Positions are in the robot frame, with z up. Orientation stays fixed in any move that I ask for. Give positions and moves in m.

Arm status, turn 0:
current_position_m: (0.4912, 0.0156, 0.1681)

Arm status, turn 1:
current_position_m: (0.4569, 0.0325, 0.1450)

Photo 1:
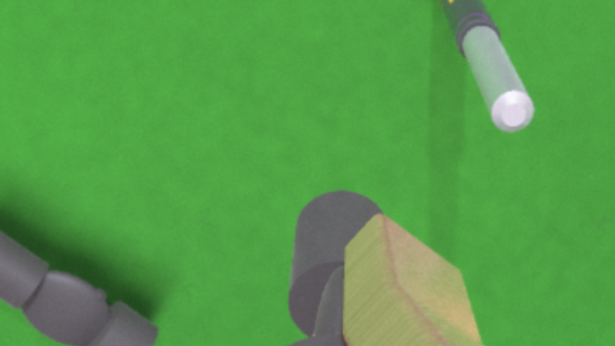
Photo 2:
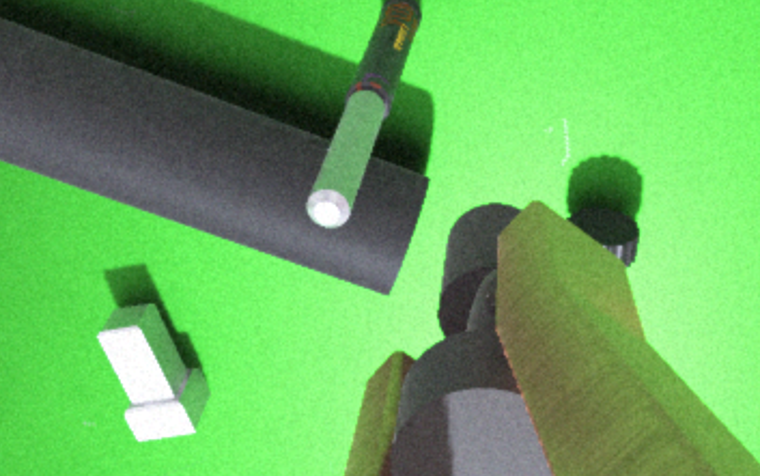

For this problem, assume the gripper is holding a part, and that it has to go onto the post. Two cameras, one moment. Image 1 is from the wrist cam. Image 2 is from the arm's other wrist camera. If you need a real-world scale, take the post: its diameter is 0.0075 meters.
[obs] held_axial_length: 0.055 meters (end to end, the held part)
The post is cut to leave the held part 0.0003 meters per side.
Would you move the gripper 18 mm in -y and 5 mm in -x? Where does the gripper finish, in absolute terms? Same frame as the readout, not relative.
(0.4519, 0.0145, 0.1450)

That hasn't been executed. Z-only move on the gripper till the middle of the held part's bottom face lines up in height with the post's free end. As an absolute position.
(0.4569, 0.0325, 0.1197)
